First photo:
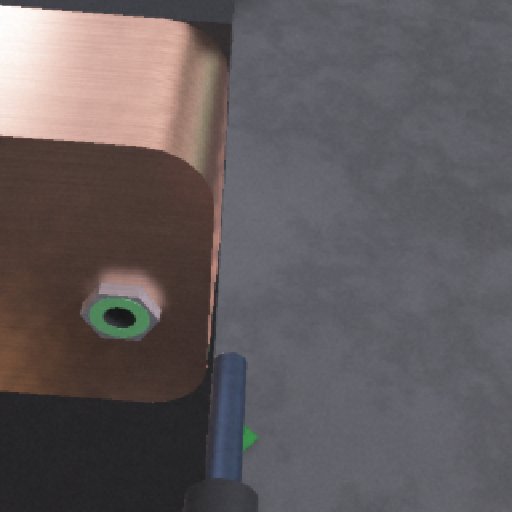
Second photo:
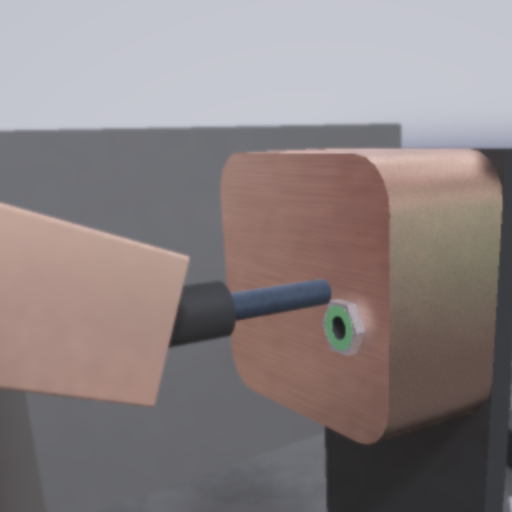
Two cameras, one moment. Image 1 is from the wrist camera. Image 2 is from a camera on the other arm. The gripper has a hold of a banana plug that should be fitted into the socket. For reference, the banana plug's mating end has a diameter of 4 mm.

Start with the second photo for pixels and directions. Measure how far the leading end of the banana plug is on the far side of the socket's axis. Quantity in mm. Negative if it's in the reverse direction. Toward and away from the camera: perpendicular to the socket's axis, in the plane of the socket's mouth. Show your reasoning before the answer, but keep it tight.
The second photo: tip at (326, 291), socket at (338, 328)
The first photo: tip at (230, 358), socket at (119, 317)
Let g be the gap along the axis, d the offset away from the second photo's camera, and s the offset downward in the second photo
s ≈ -6.3 mm
In the second photo it looks 0.8 mm out along the axis: 0.82 g + 0.57 d + 0.02 s = 0.8
In the first photo it looks 13.8 mm across the axis (right is positive): -0.92 d + 0.4 s = 13.8
Solving: g = 13.5 mm, d = -17.7 mm
=> -17.7
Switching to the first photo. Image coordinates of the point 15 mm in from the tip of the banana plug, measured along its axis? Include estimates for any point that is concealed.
(223, 472)
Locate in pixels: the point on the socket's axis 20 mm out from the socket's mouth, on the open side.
(95, 448)
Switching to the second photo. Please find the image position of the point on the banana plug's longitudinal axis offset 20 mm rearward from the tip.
(209, 311)
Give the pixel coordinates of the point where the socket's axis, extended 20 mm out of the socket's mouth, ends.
(242, 347)
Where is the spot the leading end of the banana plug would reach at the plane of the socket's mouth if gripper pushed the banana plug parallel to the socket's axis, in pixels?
(394, 280)
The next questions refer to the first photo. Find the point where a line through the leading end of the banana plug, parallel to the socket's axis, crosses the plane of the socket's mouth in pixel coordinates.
(237, 274)
